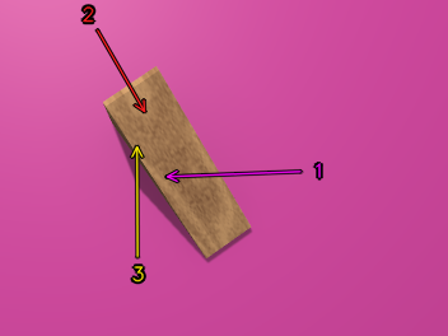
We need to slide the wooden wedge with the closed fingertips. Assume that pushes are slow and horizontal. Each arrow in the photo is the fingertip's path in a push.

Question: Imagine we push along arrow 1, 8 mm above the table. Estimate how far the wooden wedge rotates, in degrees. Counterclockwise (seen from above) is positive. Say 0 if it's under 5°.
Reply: -25
